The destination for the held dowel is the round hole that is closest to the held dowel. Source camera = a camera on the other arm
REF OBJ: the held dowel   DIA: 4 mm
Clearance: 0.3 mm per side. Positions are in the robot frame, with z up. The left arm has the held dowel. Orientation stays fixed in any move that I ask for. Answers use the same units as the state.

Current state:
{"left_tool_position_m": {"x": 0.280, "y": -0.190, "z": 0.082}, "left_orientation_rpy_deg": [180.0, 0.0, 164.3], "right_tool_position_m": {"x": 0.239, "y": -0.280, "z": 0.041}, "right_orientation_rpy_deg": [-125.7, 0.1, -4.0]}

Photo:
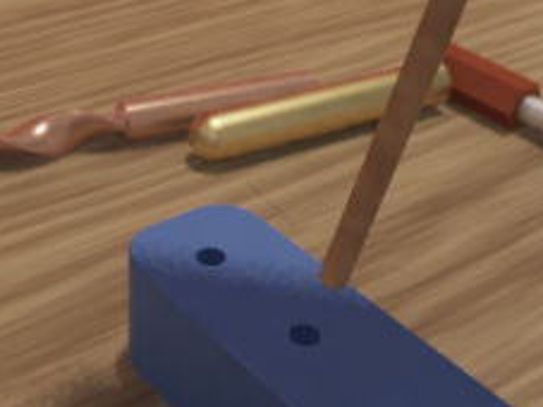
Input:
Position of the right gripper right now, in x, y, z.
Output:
{"x": 0.239, "y": -0.280, "z": 0.041}

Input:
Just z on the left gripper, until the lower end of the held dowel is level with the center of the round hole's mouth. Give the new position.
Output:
{"x": 0.280, "y": -0.190, "z": 0.073}
